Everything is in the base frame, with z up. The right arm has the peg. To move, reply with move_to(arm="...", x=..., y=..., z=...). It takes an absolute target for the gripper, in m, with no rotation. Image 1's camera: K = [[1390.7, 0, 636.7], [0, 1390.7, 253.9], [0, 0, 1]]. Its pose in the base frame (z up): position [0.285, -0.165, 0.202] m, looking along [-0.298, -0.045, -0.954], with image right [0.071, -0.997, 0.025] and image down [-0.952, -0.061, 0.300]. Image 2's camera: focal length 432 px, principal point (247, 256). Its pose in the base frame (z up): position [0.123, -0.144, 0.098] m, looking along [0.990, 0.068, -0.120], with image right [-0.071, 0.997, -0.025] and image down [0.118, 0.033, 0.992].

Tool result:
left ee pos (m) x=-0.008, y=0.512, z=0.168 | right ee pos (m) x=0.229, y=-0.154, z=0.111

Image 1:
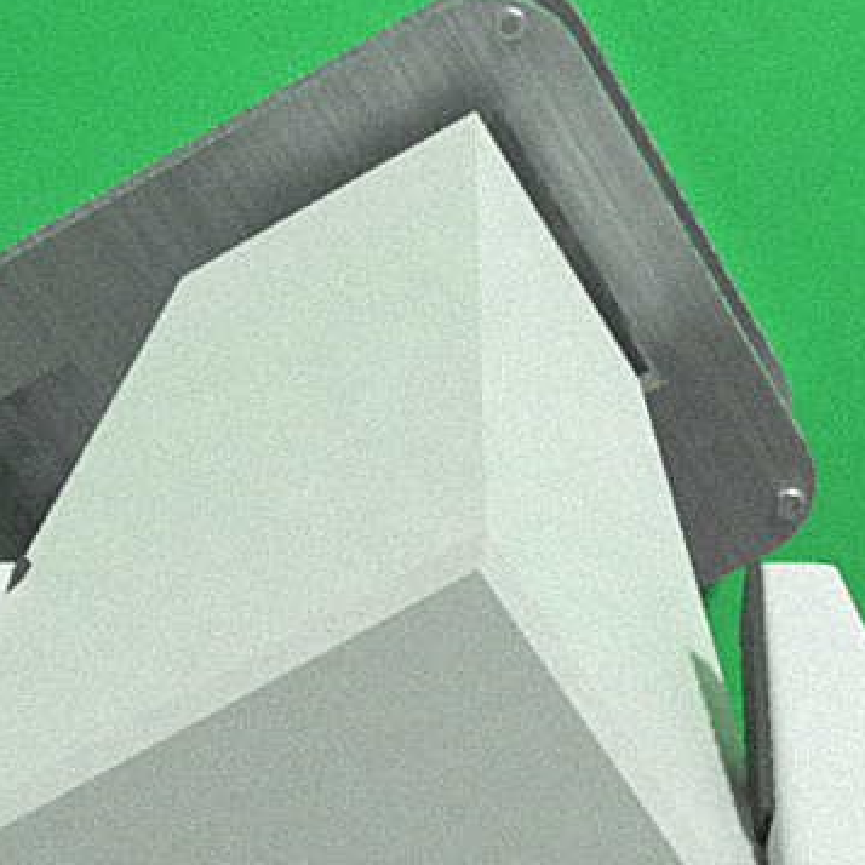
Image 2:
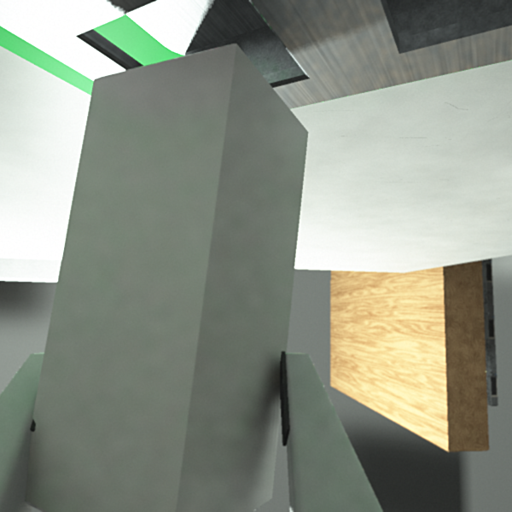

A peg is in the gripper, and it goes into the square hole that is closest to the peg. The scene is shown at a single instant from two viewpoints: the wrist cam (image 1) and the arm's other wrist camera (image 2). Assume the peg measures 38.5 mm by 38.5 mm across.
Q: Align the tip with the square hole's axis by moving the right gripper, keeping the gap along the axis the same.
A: move_to(arm="right", x=0.226, y=-0.156, z=0.111)
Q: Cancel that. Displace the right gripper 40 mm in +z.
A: move_to(arm="right", x=0.229, y=-0.154, z=0.151)
